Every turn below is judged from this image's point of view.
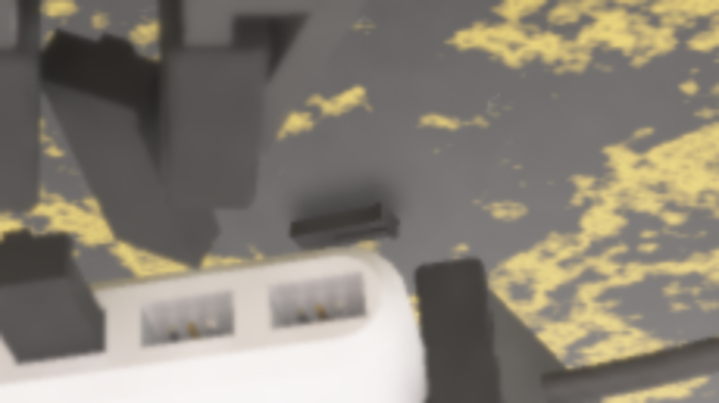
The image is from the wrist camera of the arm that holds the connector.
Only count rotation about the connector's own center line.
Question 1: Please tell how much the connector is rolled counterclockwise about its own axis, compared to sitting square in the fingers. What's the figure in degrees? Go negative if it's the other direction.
-31.2
